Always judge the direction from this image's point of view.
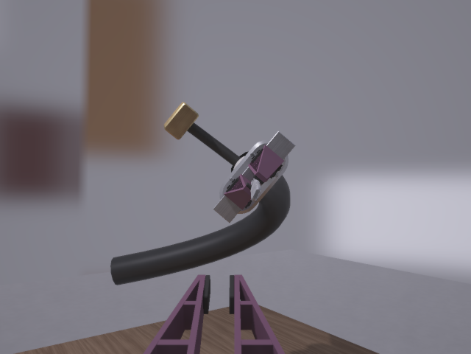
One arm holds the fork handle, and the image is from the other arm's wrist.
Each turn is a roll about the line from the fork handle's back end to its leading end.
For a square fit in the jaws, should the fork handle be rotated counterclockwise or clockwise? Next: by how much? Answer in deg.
15.6° clockwise

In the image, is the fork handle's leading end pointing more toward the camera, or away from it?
Toward
